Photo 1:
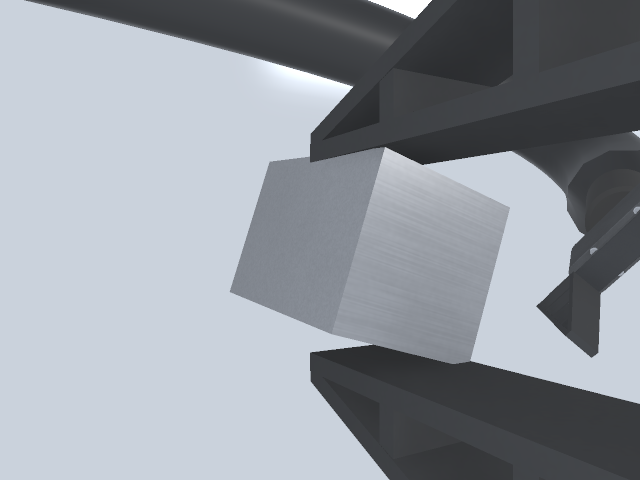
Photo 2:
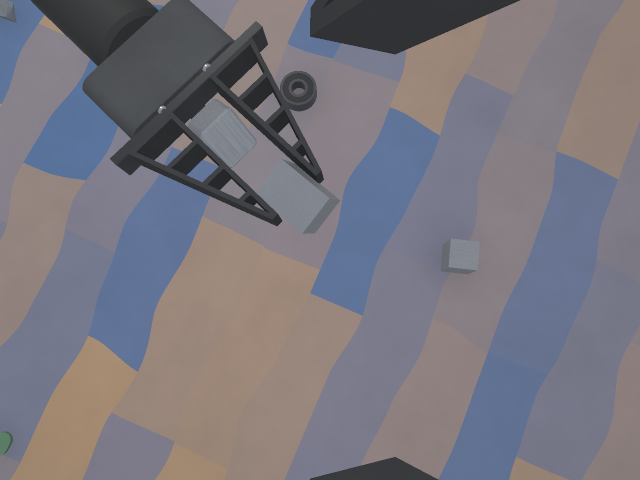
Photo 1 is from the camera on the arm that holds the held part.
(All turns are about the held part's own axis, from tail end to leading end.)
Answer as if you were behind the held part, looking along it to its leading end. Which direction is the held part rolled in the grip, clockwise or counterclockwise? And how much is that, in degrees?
clockwise, 17°
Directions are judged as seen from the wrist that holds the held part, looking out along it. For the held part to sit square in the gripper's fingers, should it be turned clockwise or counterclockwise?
counterclockwise
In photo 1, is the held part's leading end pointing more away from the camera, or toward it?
away
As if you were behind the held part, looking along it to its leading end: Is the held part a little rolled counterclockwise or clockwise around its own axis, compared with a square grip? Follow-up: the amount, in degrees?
clockwise, 17°
